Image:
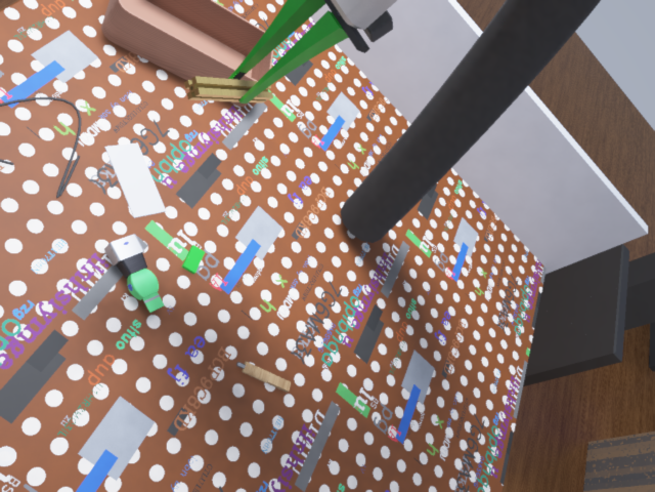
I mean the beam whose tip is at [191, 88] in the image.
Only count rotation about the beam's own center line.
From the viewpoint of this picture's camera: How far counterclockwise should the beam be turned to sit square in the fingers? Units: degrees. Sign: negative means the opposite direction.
19.8

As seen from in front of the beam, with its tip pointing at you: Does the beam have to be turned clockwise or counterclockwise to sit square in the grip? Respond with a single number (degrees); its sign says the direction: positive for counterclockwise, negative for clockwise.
19.8

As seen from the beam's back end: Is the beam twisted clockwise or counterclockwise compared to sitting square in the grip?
counterclockwise

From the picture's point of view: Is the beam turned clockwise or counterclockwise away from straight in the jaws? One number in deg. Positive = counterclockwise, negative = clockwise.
-19.8
